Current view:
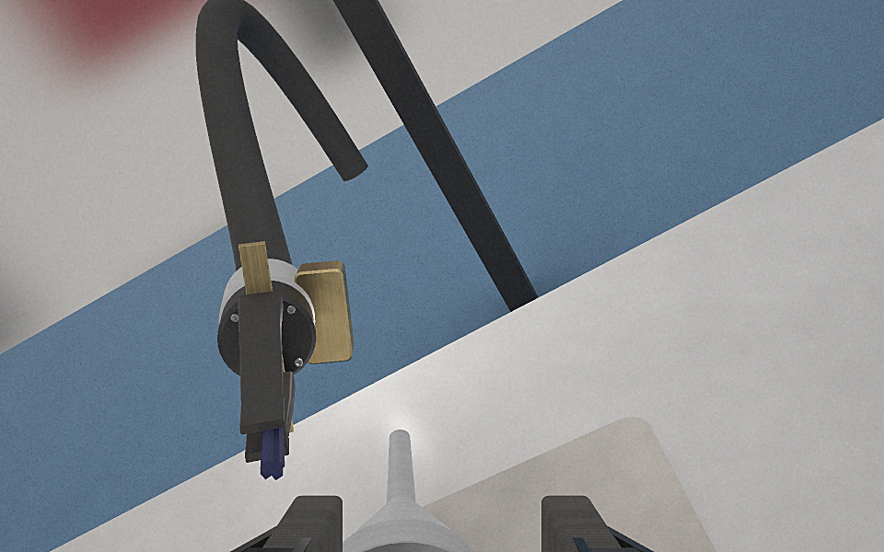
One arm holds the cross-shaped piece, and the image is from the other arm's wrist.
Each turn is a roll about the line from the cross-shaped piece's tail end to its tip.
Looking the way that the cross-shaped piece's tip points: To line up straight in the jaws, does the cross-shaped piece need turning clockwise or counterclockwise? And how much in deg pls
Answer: Counterclockwise, 27 degrees

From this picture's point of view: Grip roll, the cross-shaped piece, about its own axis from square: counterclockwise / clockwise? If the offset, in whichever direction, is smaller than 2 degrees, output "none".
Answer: Counterclockwise
